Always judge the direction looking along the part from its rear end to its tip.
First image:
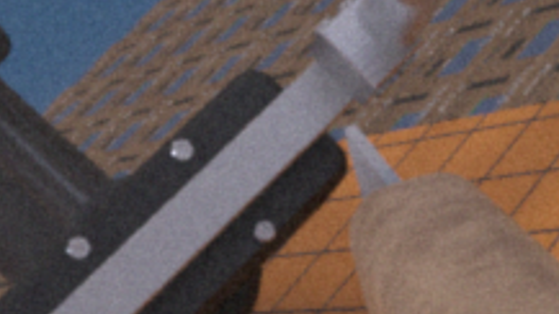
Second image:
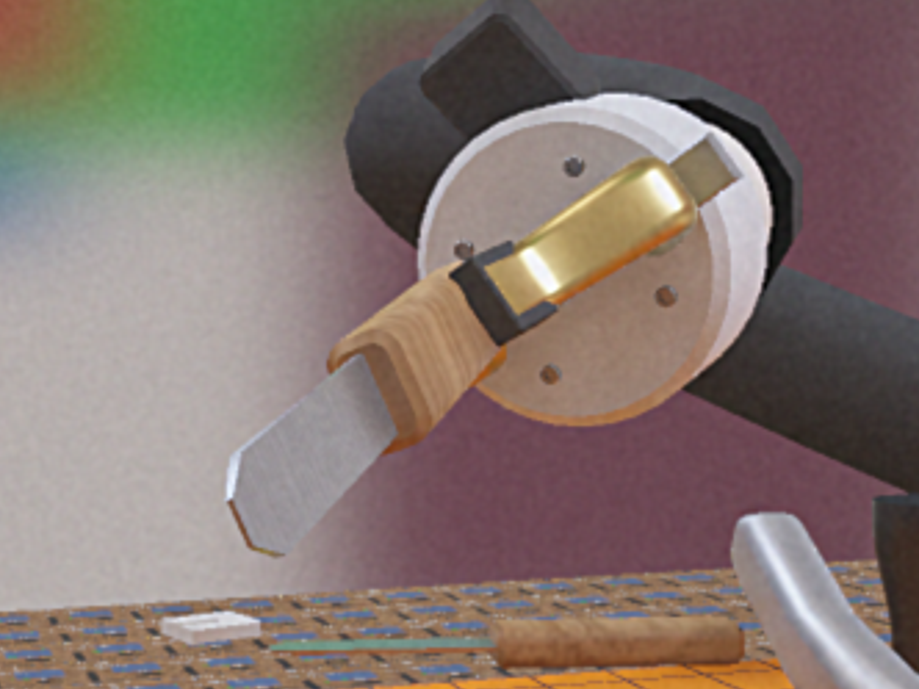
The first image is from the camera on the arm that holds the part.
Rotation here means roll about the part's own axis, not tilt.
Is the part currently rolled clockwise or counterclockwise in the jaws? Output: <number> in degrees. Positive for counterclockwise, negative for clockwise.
14
